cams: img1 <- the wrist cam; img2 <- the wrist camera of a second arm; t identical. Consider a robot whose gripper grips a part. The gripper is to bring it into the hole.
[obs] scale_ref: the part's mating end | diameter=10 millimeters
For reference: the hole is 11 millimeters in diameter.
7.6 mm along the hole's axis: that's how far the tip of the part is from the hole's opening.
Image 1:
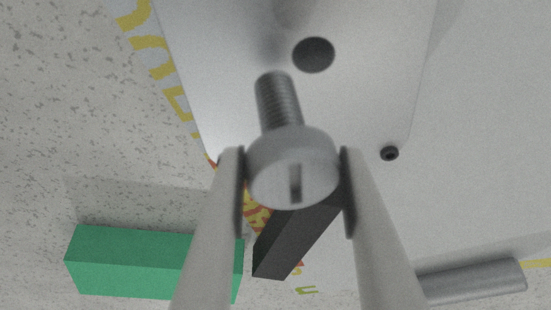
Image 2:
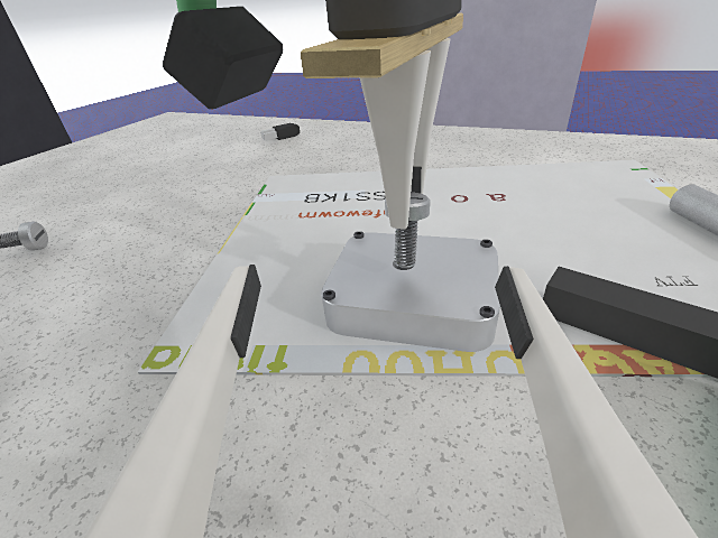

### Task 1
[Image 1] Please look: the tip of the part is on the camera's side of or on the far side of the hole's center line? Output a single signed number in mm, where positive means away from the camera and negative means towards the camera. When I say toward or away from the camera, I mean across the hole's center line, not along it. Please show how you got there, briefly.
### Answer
Image 1: tip at (273, 85), hole at (313, 55)
Image 2: tip at (405, 263), hole at (403, 263)
Let g be the gap along the axis, d the offset away from image 1's camera, and s the offset to the right in image 1
s ≈ -10.2 mm
In image 1 it looks 5.7 mm out along the axis: 0.57 g + 0.82 d + 0.07 s = 5.7
In image 2 it looks 0.3 mm out along the axis: 0.82 g - 0.11 d + 0.55 s = 0.3
Solving: g = 7.6 mm, d = 2.6 mm
Final answer: 2.6
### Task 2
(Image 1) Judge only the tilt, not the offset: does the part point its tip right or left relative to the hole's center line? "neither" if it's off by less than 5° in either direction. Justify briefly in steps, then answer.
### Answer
Tip at (273, 85)
30 mm back along its center line: (295, 182)
If it were straight, that would be at (272, 183)
The difference has a component of 22.2 px right
At about 5.16 px/mm, that's 22.2 / 5.16 = 4.3 mm
Its tail end leans asin(4.3 / 30) = 8° that way, so its tip points left
Final answer: left
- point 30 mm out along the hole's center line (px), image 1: (323, 143)
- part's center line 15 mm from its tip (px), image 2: (406, 232)
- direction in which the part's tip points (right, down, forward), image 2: [0.02, 0.88, 0.47]
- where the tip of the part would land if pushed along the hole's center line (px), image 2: (405, 276)
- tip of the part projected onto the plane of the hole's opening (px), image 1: (273, 67)
